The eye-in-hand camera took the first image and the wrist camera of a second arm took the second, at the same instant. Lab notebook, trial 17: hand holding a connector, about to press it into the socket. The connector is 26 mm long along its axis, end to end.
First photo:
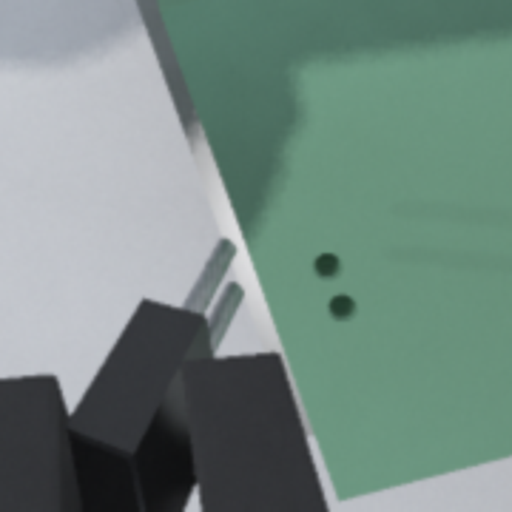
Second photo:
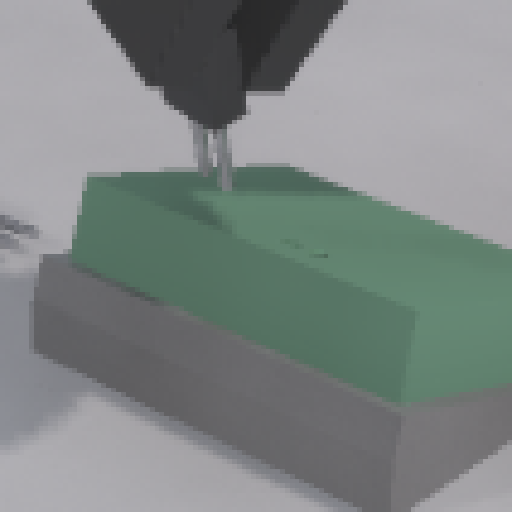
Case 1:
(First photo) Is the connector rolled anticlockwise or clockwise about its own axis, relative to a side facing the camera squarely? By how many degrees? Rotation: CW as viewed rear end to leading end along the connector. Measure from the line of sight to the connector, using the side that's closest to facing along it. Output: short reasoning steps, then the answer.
Across its leading end, its midline runs from [222, 266] to [240, 270]
Square to the camera, that would run from [222, 262] to [239, 274]
So it's rolled about 29° anticlockwise
Final answer: 29° anticlockwise
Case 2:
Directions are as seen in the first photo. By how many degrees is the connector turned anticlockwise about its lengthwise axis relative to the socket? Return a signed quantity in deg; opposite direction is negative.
-11
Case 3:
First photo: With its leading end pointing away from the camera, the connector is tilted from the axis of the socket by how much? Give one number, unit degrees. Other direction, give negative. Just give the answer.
-1
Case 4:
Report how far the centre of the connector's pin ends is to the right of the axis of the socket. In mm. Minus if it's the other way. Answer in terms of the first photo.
-9.5
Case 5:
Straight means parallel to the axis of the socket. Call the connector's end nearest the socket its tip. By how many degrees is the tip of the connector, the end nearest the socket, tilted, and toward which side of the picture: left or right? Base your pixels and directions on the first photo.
30° to the right
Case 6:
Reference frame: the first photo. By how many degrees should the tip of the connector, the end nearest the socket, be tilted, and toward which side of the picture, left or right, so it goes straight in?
30° to the left
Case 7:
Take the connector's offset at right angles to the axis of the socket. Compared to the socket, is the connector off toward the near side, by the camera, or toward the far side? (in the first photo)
Toward the near side, 10.1 mm.
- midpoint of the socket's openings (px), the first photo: [335, 287]
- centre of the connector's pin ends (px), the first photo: [231, 268]
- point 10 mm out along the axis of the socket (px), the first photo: [362, 352]
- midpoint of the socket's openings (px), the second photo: [304, 247]
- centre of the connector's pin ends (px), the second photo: [217, 178]
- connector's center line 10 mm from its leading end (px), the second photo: [207, 119]
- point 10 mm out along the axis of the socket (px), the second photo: [318, 177]
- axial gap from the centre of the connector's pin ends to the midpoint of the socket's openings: 7.1 mm
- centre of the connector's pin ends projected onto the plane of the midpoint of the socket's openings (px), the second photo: [206, 228]
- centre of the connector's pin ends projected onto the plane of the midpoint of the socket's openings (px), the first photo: [221, 227]
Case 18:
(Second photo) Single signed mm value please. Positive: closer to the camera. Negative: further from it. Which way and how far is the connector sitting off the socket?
1.6
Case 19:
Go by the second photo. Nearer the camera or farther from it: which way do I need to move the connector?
Farther from it.
